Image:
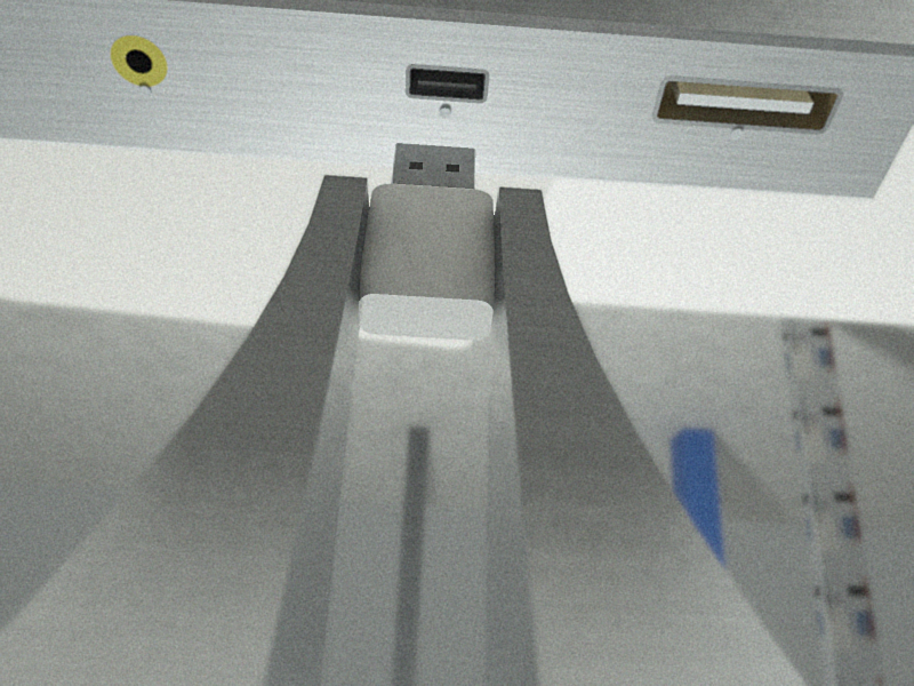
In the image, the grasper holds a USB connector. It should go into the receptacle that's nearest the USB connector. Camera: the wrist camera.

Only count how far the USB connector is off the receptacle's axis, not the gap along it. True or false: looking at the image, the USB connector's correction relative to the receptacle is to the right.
True
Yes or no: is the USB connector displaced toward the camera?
No
